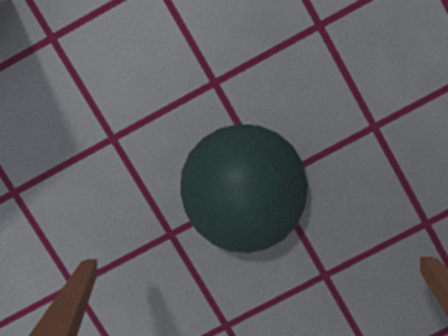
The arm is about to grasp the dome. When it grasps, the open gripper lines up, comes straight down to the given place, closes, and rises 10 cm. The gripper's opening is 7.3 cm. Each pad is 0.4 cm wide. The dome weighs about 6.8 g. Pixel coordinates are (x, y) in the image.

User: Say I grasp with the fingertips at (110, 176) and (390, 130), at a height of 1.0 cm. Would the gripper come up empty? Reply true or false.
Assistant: true
